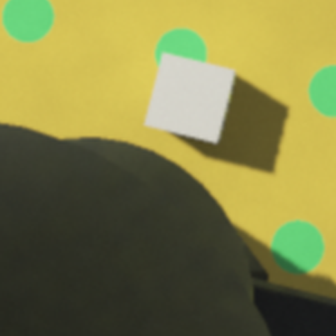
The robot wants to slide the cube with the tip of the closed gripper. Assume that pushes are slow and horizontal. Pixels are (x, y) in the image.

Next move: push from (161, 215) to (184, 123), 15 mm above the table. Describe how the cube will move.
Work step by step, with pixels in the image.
In the image, it goes mostly up.
The center of mass is at (192, 98).
The push's line passes through the center of mass.
Pushing up, through the center of mass, slides it with almost no turn.
Answer: It slides along with almost no turn.
